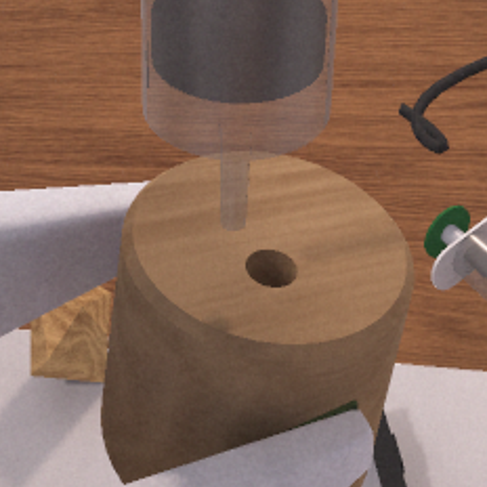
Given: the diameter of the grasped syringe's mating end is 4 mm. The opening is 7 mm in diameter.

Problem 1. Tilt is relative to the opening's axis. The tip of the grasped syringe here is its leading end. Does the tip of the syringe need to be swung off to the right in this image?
No.
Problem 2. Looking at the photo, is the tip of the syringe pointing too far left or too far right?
It's pointing too far right.
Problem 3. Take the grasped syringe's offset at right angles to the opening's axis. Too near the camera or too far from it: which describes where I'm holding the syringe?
Too near the camera.
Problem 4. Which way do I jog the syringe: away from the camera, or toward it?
away
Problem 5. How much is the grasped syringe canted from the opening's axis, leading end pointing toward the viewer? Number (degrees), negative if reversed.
-1
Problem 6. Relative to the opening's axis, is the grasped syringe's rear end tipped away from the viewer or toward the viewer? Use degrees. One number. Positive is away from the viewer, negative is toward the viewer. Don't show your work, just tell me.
-1
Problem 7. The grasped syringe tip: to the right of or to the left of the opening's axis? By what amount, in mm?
6 mm left
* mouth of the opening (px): [271, 267]
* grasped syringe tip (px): [233, 222]
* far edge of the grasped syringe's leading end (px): [235, 214]
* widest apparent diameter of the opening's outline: 53 px
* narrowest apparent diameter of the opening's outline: 37 px
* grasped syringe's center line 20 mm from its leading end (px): [237, 87]
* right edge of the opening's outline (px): [297, 273]
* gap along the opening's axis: 7 mm
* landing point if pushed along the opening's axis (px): [225, 268]
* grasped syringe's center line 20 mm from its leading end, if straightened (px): [255, 88]
